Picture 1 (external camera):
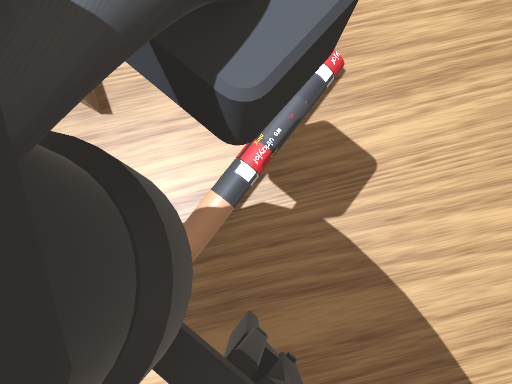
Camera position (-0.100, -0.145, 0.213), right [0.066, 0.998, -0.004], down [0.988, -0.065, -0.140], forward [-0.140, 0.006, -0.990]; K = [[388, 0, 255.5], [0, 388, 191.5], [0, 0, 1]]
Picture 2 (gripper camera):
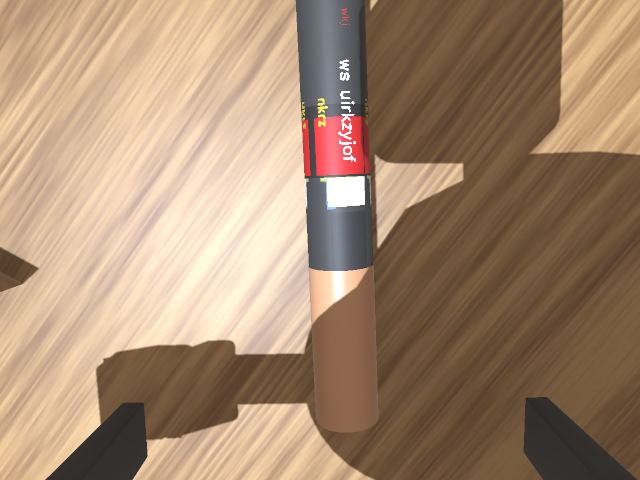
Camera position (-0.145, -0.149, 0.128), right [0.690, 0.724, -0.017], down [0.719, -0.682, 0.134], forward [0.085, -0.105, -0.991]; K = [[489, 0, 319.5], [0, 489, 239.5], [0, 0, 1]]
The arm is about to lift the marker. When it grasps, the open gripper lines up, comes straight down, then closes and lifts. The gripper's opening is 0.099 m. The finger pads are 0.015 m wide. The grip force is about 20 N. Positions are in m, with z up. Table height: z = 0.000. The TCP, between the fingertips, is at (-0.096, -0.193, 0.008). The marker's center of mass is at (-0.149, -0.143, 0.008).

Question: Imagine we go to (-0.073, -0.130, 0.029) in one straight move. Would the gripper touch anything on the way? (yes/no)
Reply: no
